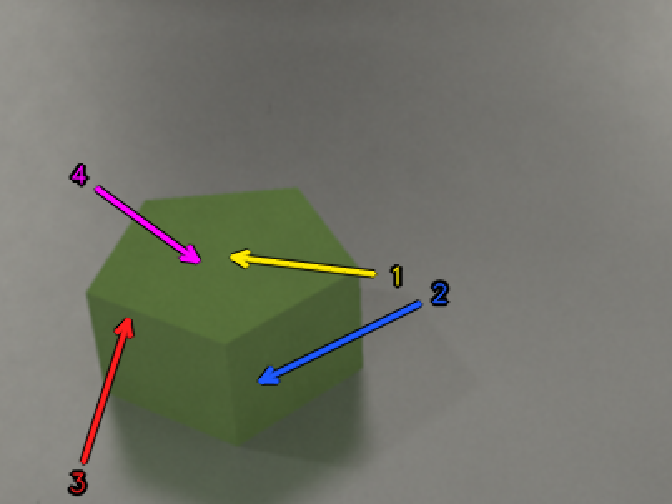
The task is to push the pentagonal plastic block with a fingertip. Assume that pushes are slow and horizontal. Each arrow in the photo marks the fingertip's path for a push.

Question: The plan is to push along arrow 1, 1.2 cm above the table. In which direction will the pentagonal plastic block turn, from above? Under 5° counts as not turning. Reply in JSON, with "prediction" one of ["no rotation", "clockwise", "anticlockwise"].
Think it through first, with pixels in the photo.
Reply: The push goes from (373, 274) to (233, 257).
In the photo, it goes mostly left.
The center of mass is at (228, 305). Projected to the push's height, it's at (230, 321).
The push's line passes above the center of mass.
Pushing left, above the center of mass, turns it counterclockwise.
Answer: {"prediction": "anticlockwise"}
